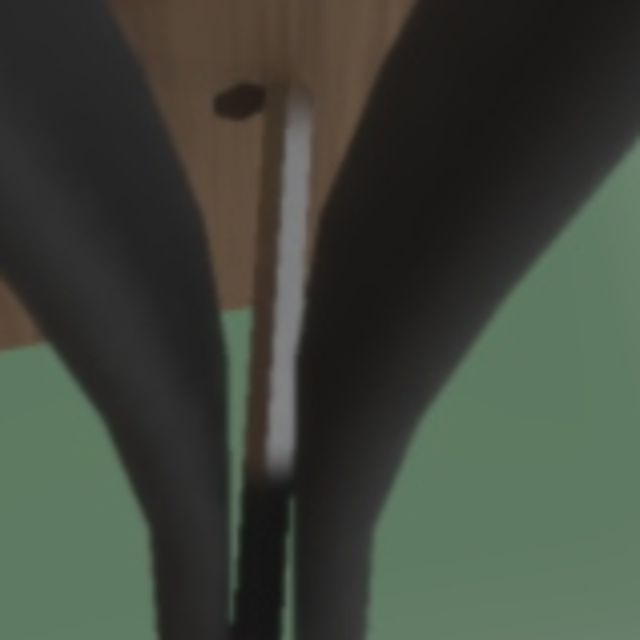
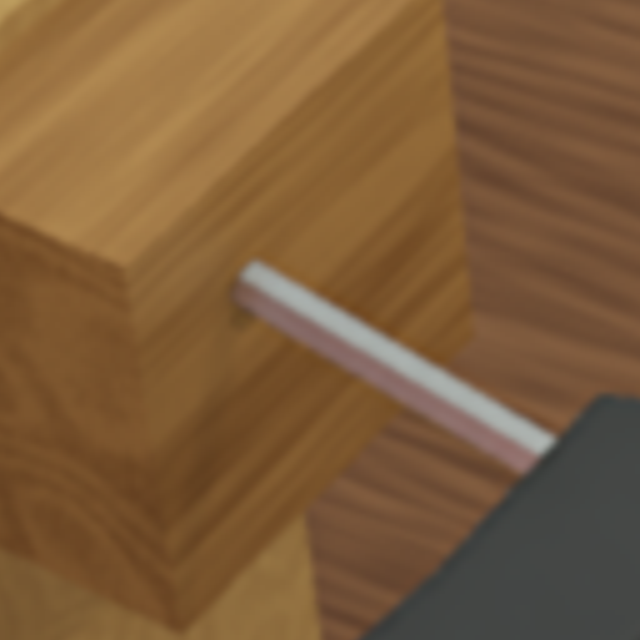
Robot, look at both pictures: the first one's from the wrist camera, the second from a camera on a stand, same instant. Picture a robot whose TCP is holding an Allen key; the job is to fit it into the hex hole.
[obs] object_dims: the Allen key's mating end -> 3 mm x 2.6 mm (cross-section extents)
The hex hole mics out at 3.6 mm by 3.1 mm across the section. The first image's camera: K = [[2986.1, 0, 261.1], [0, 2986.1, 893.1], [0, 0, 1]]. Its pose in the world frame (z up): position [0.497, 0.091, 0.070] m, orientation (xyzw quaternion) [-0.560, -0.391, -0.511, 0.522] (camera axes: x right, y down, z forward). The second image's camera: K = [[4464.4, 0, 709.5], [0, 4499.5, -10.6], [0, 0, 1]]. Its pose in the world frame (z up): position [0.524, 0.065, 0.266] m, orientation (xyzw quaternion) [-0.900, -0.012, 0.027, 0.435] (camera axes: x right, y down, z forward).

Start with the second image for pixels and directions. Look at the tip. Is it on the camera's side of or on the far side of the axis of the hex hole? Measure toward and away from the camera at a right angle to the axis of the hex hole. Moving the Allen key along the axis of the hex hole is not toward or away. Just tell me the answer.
camera's side

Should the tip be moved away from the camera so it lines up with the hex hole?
yes

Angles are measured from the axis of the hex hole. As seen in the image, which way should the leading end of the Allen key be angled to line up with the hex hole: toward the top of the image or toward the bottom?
bottom

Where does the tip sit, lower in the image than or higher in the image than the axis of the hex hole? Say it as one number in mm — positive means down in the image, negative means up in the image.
-1.2

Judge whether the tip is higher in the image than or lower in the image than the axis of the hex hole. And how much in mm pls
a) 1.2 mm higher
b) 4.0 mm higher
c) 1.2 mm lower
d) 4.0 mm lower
a

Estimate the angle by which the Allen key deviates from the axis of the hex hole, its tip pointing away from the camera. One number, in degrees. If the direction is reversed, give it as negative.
-13

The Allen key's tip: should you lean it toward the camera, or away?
away
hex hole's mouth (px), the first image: (241, 101)
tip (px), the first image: (289, 93)
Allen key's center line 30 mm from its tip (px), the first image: (260, 592)
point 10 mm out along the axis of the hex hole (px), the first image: (277, 253)
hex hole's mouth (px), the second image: (247, 305)
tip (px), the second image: (242, 281)
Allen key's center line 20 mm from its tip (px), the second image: (526, 450)
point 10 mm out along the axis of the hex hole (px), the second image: (383, 364)
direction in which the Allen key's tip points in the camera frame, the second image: [-0.85, -0.47, 0.24]
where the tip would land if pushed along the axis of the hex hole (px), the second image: (236, 278)
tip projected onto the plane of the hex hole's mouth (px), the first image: (288, 86)

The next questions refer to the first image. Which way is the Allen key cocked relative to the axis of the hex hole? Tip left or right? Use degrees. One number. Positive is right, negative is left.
15

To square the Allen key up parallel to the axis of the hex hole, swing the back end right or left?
right
